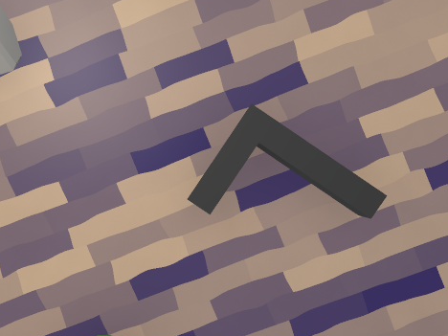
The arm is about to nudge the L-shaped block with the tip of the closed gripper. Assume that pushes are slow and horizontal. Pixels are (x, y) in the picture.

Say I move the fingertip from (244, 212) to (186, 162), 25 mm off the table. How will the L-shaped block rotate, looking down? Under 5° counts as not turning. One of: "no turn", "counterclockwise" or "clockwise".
clockwise
